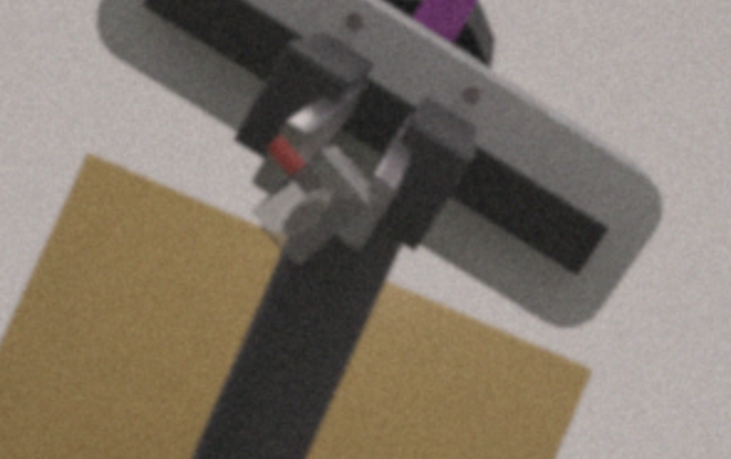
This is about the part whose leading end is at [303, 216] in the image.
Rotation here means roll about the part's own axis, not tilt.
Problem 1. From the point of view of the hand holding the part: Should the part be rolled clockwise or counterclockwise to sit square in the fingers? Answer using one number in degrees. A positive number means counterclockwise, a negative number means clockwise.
-18
